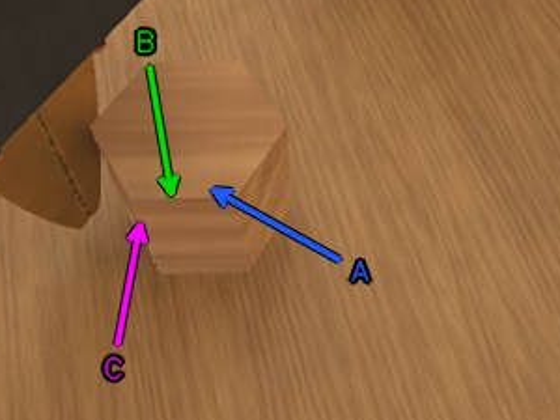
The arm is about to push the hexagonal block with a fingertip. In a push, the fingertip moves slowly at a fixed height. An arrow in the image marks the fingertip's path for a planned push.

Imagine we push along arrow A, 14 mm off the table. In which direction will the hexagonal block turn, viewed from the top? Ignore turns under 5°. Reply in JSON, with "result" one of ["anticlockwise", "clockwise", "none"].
{"result": "none"}
